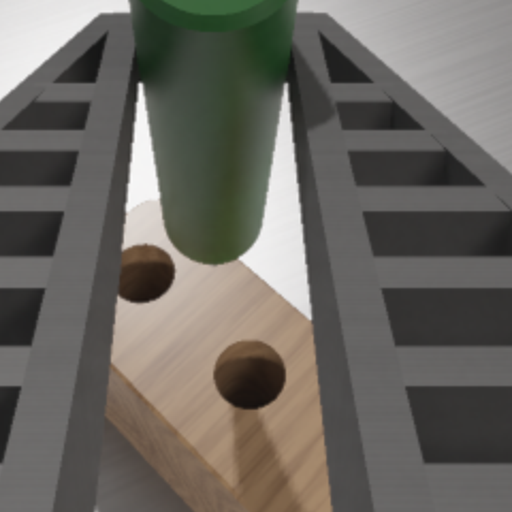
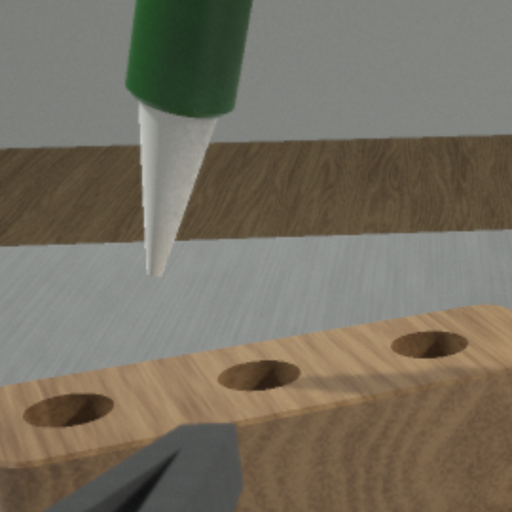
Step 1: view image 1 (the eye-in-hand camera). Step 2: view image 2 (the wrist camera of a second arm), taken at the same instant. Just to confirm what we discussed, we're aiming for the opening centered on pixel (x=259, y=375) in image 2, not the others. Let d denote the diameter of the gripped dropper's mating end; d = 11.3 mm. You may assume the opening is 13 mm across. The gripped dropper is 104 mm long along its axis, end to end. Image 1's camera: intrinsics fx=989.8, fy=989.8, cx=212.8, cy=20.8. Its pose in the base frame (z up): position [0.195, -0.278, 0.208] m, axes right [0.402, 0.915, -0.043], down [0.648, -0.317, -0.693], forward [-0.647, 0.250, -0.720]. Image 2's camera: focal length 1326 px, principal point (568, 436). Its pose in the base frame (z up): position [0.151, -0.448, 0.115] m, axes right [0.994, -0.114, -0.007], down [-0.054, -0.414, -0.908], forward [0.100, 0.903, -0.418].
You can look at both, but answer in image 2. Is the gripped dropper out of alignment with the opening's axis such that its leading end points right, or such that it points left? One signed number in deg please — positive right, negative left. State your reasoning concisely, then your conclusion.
Leading end at (154, 273)
30 mm back along its center line: (182, 81)
If it were straight, that would be at (125, 71)
The difference has a component of 56.0 px right
At about 7.3 px/mm, that's 56.0 / 7.3 = 7.7 mm
Its upper end leans asin(7.7 / 30) = 15° that way, so its leading end points left
Final answer: -15
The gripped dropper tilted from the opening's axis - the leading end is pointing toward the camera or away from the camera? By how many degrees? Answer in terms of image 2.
Away, 7°
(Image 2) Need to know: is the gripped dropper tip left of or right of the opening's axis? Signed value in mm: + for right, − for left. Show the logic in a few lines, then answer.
Leading end at (154, 273), opening at (259, 375)
Gap along the axis ≈ 17.5 mm
Pushed straight in, it lands at (169, 380)
Its miss has a component of 89.7 px left
Scale that way ≈ 6.52 px/mm
Offset = 89.7 / 6.52 = 13.8 mm
Final answer: -13.8
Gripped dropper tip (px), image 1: (213, 261)
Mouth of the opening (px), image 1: (249, 373)
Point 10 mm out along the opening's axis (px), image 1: (248, 348)
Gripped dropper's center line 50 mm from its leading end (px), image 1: (213, 165)
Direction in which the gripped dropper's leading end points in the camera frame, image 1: [0.00, 0.46, 0.89]
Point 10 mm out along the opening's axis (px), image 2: (252, 315)
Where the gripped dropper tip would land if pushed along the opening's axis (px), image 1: (217, 309)
